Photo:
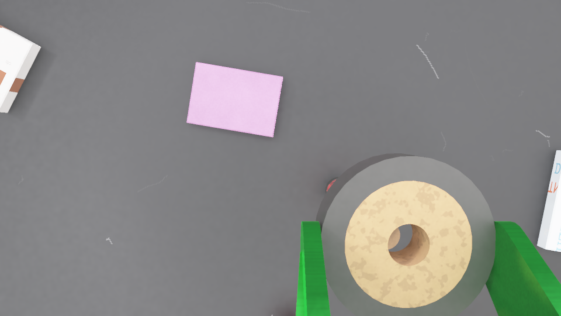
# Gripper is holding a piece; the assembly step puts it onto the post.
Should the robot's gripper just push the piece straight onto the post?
Not yet. Tilt the piece's rear end 2.1° left, pivoting on its leading end. Move the piece 2 mm down in the image. Then guide it straight on.
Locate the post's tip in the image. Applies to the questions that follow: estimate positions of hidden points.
(385, 235)
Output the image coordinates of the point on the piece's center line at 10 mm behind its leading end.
(404, 241)
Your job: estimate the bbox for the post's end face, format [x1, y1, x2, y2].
[370, 220, 400, 249]
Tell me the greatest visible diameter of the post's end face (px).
29 px
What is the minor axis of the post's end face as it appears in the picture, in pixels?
28 px
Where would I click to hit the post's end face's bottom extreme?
(385, 249)
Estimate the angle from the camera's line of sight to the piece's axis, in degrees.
20.5°
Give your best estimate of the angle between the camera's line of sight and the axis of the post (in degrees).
18.0°
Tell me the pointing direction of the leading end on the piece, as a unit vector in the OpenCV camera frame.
[-0.04, -0.07, 1.00]
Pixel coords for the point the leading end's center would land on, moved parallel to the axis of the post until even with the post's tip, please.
(387, 227)
